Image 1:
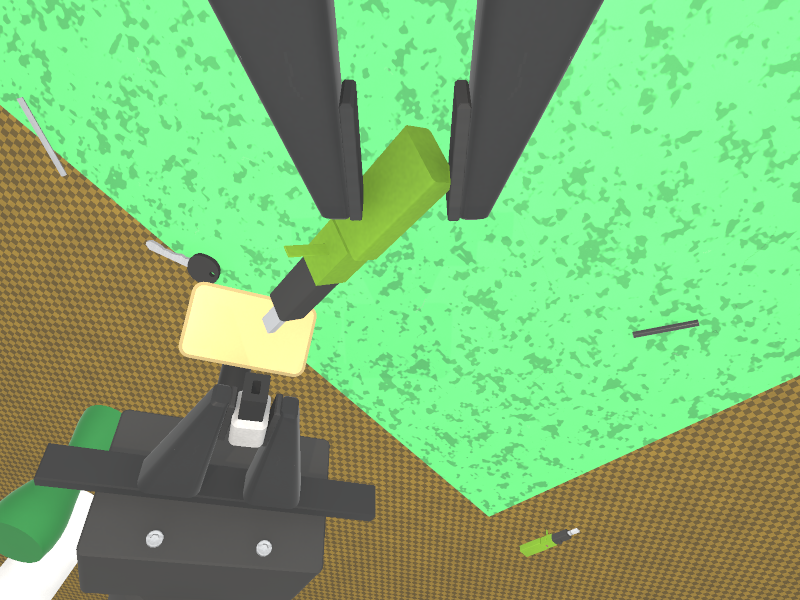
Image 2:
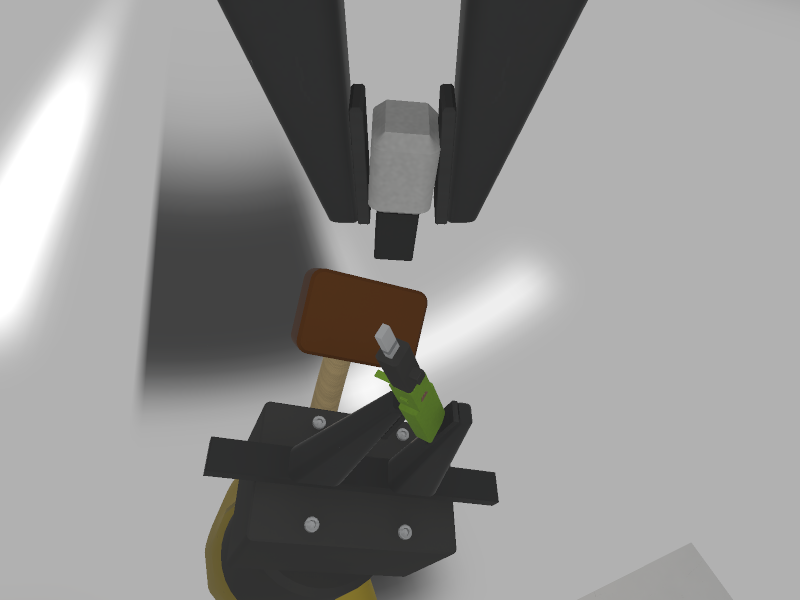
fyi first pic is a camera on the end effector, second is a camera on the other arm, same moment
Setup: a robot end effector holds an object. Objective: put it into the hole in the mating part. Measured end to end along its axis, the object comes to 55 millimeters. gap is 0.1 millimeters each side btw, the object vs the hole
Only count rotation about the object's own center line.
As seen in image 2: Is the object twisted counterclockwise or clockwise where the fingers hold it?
clockwise
